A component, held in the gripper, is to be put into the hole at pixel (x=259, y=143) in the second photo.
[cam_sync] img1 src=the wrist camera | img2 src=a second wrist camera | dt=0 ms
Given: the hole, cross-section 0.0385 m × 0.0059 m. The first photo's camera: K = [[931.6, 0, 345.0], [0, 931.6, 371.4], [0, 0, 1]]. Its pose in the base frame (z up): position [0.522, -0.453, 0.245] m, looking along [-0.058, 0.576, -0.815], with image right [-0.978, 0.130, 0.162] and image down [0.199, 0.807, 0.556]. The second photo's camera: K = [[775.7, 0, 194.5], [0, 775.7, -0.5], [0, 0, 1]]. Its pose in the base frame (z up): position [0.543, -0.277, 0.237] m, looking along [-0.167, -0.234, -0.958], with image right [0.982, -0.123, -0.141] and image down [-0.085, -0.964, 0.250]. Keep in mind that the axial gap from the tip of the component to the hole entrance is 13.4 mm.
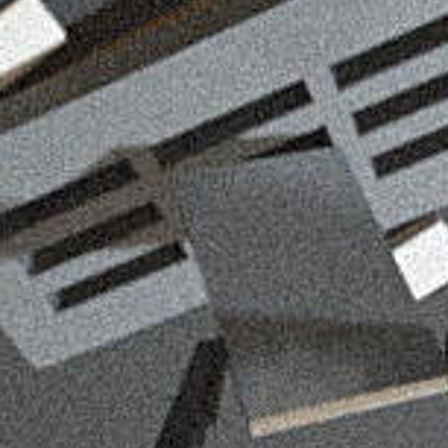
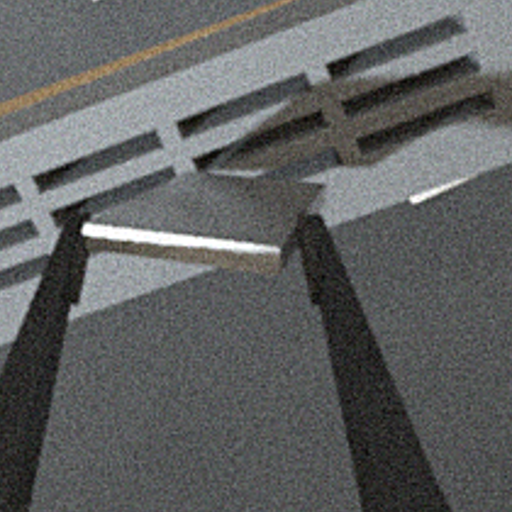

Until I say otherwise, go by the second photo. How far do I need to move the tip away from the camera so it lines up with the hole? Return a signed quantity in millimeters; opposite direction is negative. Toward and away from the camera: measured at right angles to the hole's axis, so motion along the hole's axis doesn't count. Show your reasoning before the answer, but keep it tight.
The second photo: tip at (255,186), hole at (259,143)
The first photo: tip at (258,168), hole at (253,169)
Let g be the gap along the axis, d the offset away from the second photo's camera, and s the offset to the right in the second photo
s ≈ -2.3 mm
In the second photo it looks 10.8 mm out along the axis: 0.39 g + 0.92 d + 0.01 s = 10.8
In the first photo it looks -0.3 mm out along the axis: 0.42 g - 0.89 d + 0.19 s = -0.3
Solving: g = 13.3 mm, d = 6.1 mm
Final answer: -6.1

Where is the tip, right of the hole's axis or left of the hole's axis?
left

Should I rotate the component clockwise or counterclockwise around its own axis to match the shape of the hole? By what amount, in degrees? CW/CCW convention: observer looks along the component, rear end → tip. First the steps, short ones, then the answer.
Across its tip, its midline runs from (254,195) to (255,177)
Matched to the hole, that would run from (258,195) to (252,177)
So it's rolled about 23° clockwise
Final answer: counterclockwise, 23 degrees

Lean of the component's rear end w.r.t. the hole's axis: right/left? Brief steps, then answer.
Tip at (255,186)
50 mm back along its center line: (202,228)
If it were straight, that would be at (264,297)
The difference has a component of 55.0 px left
At about 4.98 px/mm, that's 55.0 / 4.98 = 11.0 mm
Its rear end leans asin(11.0 / 50) = 13° that way, so its tip points right
Final answer: left

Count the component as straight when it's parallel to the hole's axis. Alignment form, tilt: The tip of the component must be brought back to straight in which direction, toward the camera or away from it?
The tip must be brought back 17° toward the camera.

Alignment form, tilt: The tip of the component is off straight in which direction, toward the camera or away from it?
The tip is off straight by 17° away from the camera.
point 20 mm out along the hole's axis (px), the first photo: (252,208)
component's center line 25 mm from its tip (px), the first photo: (289,246)
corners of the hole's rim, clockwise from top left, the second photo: (191,158), (320,110), (328,128), (199,176)
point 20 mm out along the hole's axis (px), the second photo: (263,174)
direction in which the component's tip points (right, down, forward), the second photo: [0.29, 0.06, 0.96]
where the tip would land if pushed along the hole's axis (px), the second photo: (253,164)
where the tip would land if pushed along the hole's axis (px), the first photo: (259,143)
